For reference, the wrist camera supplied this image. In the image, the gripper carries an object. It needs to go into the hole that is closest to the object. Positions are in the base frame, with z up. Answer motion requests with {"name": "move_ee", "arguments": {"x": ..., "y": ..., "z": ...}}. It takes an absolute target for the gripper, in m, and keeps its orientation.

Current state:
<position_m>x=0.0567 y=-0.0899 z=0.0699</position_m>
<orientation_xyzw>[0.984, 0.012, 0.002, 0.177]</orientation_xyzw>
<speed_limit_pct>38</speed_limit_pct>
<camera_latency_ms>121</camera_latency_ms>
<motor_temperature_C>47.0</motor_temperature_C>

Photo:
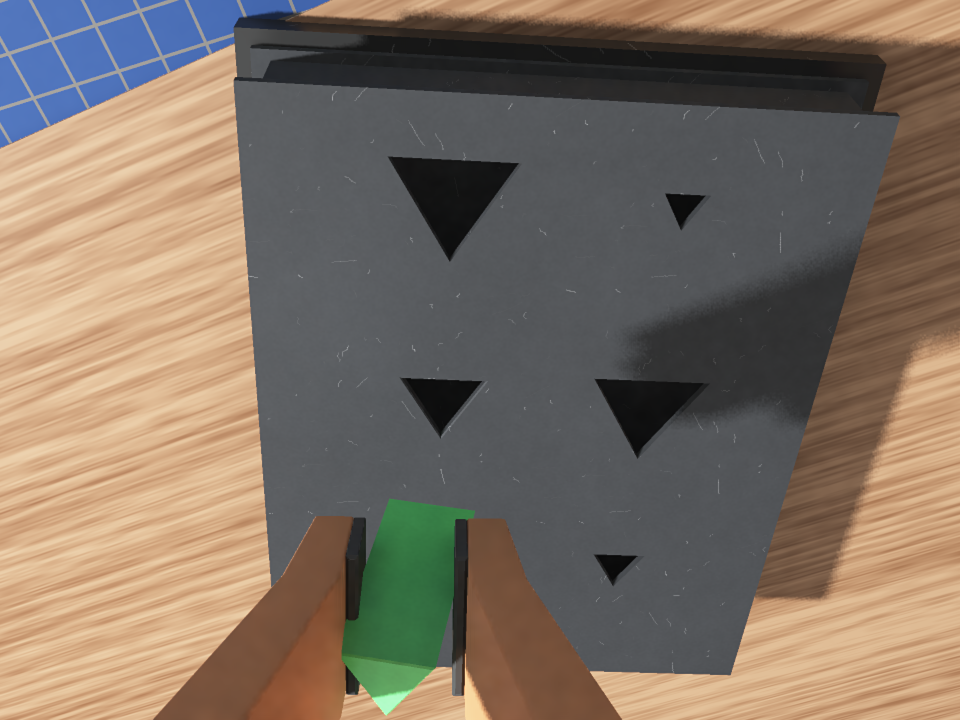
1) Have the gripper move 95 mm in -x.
{"name": "move_ee", "arguments": {"x": -0.0383, "y": -0.0899, "z": 0.0699}}
